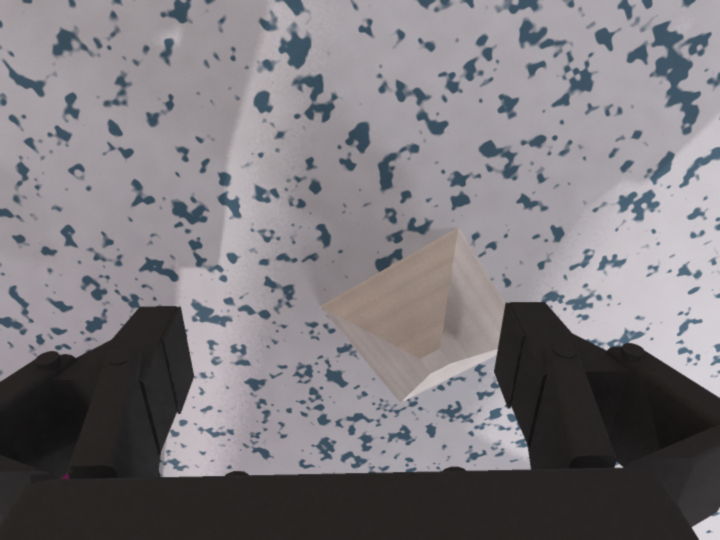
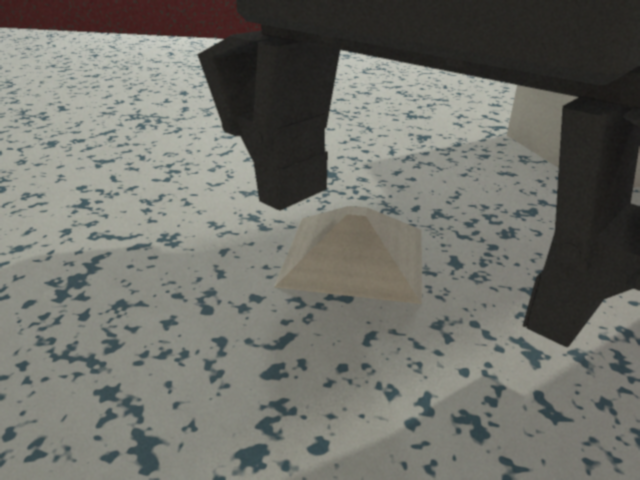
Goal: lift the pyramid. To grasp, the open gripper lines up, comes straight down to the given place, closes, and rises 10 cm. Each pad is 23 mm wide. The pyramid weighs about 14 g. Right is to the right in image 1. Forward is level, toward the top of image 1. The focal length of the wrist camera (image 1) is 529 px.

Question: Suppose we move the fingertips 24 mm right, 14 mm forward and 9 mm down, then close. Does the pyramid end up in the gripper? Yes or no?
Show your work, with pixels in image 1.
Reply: Open fingertips: (280, 279) and (585, 276)
Their height above the table: 10 mm
Way in: clear.
The fingers overlap it by 4 mm from their tips.
They meet a corner or a slope.
That's too steep for friction to hold.
Answer: No

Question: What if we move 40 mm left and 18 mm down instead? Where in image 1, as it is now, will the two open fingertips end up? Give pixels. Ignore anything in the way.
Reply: (66, 307) and (351, 304)
